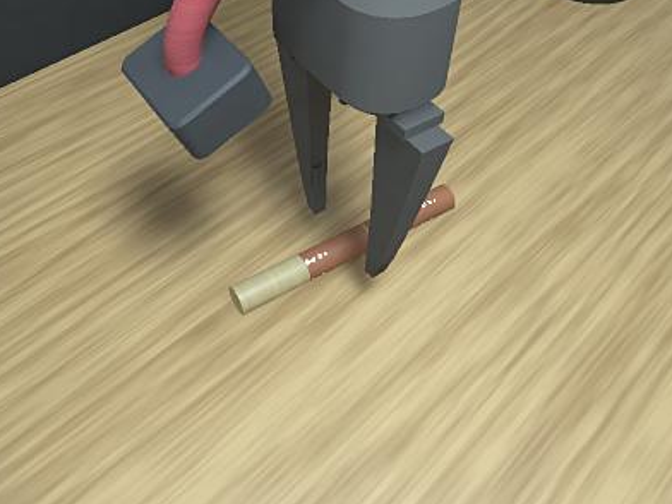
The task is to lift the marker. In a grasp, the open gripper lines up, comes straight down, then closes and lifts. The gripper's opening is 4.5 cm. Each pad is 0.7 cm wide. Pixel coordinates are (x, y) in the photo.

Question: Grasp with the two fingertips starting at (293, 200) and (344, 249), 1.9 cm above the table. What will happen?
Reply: The fingers miss it, and close on air.
